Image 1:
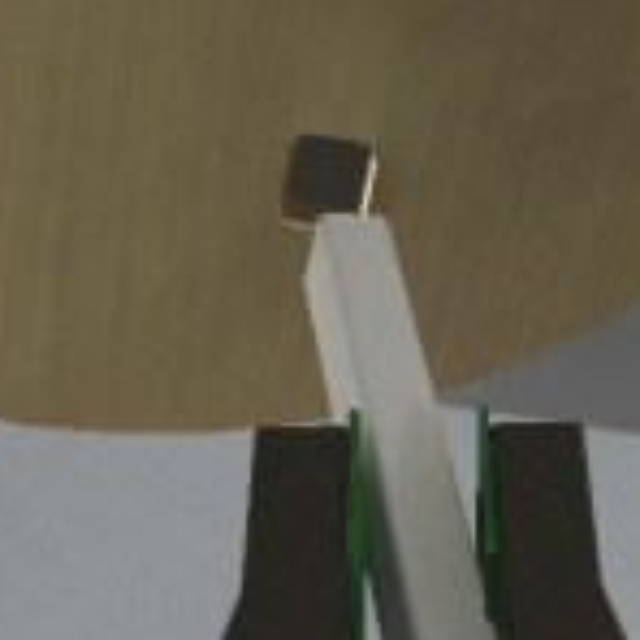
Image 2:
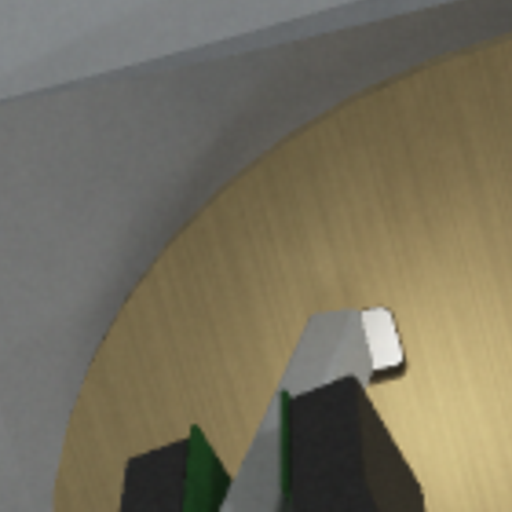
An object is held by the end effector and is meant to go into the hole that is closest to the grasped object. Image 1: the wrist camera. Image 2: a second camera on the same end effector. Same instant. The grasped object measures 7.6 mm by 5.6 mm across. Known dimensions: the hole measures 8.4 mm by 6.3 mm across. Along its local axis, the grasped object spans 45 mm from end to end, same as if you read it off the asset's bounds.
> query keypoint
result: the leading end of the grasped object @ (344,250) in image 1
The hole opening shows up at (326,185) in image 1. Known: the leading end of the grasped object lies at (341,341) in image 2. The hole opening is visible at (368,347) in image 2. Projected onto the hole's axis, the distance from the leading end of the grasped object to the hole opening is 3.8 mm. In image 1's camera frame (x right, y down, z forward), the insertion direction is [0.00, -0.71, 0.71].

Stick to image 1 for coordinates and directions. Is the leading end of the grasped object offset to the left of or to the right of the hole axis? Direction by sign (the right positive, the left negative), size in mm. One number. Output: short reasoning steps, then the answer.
Tip at (344,250), hole at (326,185)
Gap along the axis ≈ 3.8 mm
Pushed straight in, it lands at (346,221)
Its miss has a component of 22.5 px to the right
Scale that way ≈ 12.62 px/mm
Offset = 22.5 / 12.62 = 1.8 mm
Answer: 1.8
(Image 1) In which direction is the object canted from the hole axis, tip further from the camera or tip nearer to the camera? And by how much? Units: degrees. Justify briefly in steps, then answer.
If it were straight, the object would be seen about 37° from end-on
It's seen about 40° from end-on
Its tail end leans 40 - 37 = 3° further from the camera, so its tip points nearer to the camera
Answer: 3 degrees nearer
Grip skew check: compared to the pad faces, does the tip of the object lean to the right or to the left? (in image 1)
left
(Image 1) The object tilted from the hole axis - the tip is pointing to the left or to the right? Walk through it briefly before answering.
Tip at (344,250)
30 mm back along its center line: (411,527)
If it were straight, that would be at (330,517)
The difference has a component of 81.8 px to the right
At about 14.77 px/mm, that's 81.8 / 14.77 = 5.5 mm
Its tail end leans asin(5.5 / 30) = 11° that way, so its tip points to the left
Answer: left
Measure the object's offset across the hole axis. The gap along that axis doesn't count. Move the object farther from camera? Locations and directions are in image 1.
No
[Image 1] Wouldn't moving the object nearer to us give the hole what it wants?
Yes
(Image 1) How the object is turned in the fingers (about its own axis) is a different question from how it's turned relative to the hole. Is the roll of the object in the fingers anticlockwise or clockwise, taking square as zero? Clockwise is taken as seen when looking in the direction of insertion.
clockwise
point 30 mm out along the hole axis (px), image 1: (308,439)
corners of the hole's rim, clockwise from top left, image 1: (294,135), (374,147), (356,233), (279,221)
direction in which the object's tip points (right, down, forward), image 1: [-0.18, -0.73, 0.66]
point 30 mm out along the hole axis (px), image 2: (378,485)
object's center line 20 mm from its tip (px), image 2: (303,434)
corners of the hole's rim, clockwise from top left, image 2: (329,320), (388,306), (407,374), (348,387)
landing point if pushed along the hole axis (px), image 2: (341,326)
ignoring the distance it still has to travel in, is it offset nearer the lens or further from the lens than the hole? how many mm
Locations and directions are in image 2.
nearer the lens, 2.7 mm
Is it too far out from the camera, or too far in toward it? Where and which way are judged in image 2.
Too far in toward the camera, 2.7 mm.
